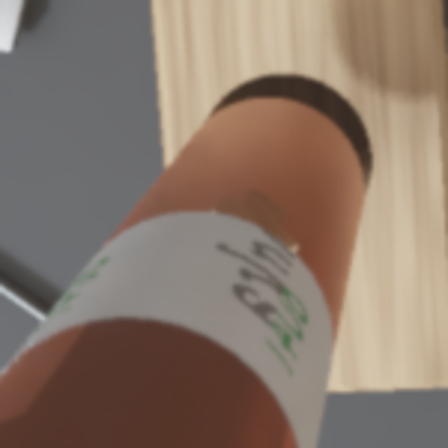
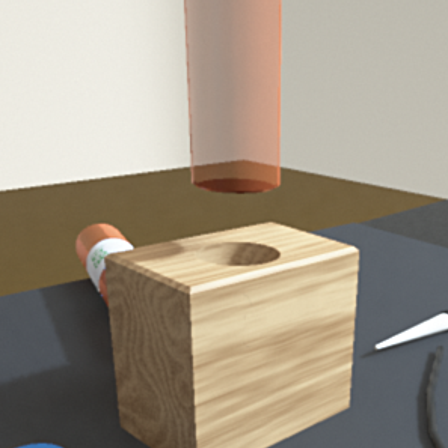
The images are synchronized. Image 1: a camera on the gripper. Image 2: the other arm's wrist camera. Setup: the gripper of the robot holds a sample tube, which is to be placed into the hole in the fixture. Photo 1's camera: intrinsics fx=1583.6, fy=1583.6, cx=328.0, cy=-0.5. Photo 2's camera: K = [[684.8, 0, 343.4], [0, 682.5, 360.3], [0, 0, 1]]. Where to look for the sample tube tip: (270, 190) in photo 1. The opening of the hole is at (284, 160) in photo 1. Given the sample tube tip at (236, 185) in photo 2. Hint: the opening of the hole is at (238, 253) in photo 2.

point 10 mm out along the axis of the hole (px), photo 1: (277, 174)
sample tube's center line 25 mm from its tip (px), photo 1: (249, 234)
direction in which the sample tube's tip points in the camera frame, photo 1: [0.07, -0.11, 0.99]
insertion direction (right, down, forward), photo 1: [0.07, -0.11, 0.99]
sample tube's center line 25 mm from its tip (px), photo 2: (234, 100)
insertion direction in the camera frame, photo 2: [-0.05, 0.90, 0.42]
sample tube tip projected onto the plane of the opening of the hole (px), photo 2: (236, 253)
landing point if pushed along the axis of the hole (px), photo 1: (285, 158)
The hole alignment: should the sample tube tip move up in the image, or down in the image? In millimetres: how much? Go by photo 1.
0.3 mm down
